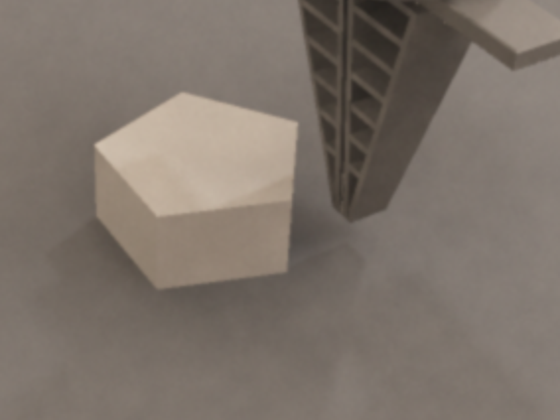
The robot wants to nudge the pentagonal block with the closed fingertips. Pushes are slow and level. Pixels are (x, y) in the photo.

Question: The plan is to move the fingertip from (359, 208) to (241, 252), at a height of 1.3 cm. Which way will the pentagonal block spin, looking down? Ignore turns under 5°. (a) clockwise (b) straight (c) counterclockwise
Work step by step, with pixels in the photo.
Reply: In the photo, it goes mostly left.
The center of mass is at (203, 189).
The push's line passes below the center of mass.
Pushing left, below the center of mass, turns it clockwise.
Answer: a
